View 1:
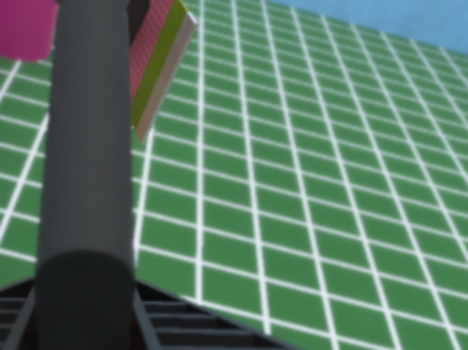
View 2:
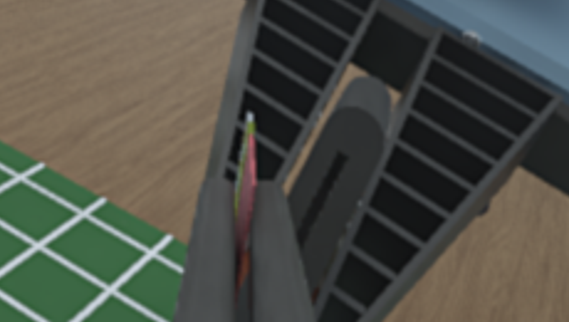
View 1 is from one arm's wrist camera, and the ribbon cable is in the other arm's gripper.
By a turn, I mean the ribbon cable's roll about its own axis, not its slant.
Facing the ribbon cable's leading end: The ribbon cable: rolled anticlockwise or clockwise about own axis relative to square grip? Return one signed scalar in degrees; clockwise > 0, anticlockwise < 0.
-9

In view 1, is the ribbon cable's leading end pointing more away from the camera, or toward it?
toward
